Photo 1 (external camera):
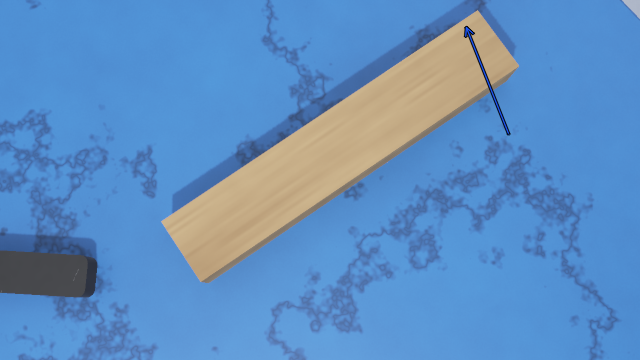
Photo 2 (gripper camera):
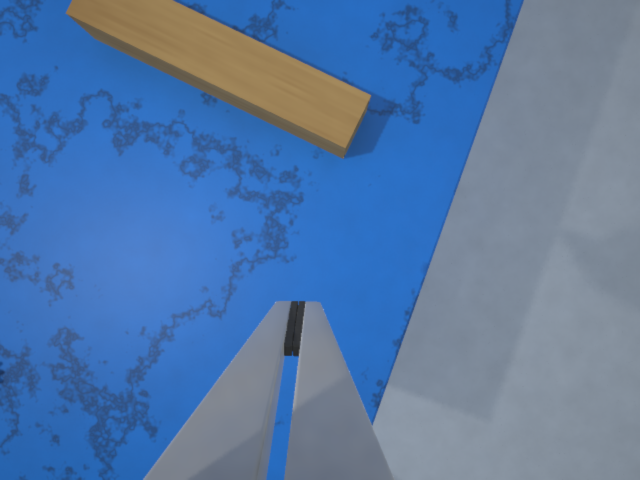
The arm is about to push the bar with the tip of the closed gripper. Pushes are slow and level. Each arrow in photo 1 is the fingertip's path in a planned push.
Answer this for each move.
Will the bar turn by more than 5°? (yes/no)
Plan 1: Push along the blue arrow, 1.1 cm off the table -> yes
